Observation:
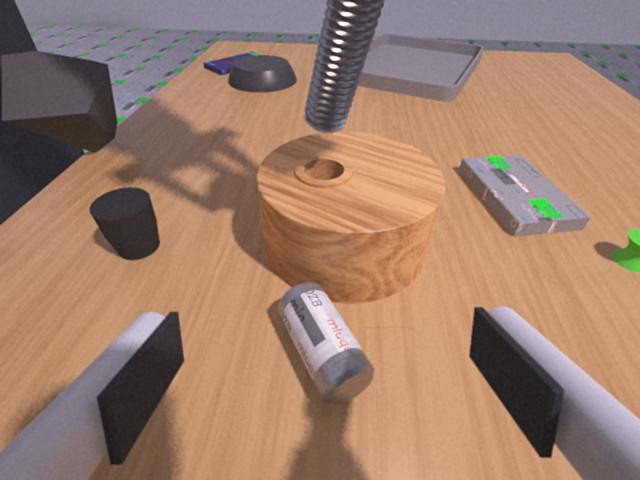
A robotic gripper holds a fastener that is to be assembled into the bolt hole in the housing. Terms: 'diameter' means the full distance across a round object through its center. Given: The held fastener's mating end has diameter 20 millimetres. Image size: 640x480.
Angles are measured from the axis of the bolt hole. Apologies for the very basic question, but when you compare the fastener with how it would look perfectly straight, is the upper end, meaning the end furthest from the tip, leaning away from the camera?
No

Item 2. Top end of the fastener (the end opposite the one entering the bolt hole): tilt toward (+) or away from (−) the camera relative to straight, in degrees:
15°

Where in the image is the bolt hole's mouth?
[323, 169]

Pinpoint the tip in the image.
[324, 119]

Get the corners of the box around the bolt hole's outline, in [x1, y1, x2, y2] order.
[303, 158, 344, 180]

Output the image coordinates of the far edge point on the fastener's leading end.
[325, 107]

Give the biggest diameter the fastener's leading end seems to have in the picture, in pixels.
39

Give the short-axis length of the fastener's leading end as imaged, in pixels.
25

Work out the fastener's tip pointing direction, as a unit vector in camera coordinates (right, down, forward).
[-0.20, 0.54, 0.82]

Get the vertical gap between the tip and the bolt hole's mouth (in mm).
25.4

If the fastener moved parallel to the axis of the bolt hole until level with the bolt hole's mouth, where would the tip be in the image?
[323, 168]

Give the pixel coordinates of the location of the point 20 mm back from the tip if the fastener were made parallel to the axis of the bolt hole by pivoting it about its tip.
[325, 74]

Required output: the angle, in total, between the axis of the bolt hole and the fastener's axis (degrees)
19
